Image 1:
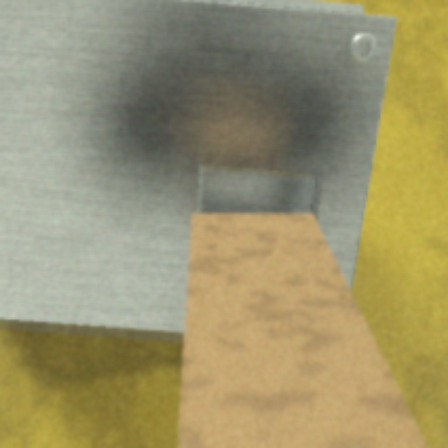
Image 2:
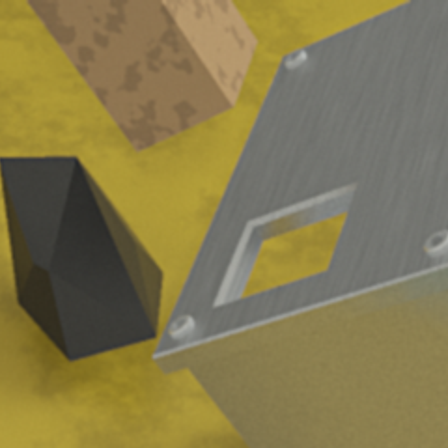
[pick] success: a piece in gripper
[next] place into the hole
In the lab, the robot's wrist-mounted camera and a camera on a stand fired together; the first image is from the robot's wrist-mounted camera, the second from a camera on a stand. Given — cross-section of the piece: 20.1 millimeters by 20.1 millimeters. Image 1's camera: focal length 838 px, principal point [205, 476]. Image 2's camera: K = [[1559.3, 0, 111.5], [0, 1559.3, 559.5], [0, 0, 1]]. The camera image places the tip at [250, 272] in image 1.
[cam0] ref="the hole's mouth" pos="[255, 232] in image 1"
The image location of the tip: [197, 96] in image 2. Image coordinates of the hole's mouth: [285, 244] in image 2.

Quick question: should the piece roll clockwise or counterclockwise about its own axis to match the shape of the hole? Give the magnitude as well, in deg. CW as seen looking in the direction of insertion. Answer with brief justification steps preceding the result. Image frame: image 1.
Across its tip, its midline runs from [192, 272] to [308, 272]
Matched to the hole, that would run from [192, 267] to [308, 276]
So it's rolled about 4° counterclockwise
Final answer: Clockwise, 4°

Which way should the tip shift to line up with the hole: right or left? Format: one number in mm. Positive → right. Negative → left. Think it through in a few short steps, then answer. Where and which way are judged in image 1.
Tip at [250, 272], hole at [255, 232]
Gap along the axis ≈ 32.0 mm
Pushed straight in, it lands at [243, 227]
Its miss has a component of 12.5 px left
Scale that way ≈ 4.86 px/mm
Offset = 12.5 / 4.86 = 2.6 mm
Final answer: 2.6
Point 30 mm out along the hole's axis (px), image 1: [264, 273]
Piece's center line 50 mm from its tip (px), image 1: [269, 390]
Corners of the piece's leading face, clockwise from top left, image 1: [191, 213], [312, 213], [305, 327], [192, 327]
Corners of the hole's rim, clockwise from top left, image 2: [250, 223], [353, 186], [323, 268], [217, 302]
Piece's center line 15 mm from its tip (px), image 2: [148, 26]
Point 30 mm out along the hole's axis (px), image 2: [196, 116]
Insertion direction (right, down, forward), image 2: [0.57, 0.63, 0.53]
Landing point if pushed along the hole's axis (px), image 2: [292, 234]
